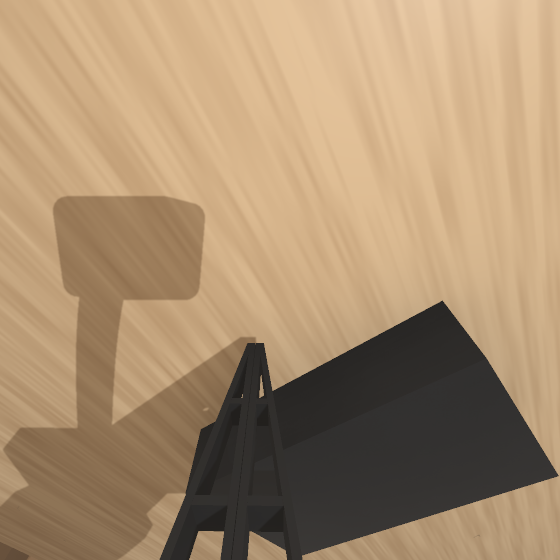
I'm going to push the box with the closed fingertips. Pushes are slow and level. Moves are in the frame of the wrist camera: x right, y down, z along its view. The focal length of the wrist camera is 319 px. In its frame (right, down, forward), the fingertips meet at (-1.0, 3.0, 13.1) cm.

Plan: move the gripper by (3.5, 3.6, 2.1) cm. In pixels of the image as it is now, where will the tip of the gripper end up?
(333, 416)

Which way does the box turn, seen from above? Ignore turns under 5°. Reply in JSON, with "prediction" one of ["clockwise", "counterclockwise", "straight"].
{"prediction": "straight"}

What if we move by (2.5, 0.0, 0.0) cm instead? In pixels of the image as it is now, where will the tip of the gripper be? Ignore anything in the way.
(315, 351)
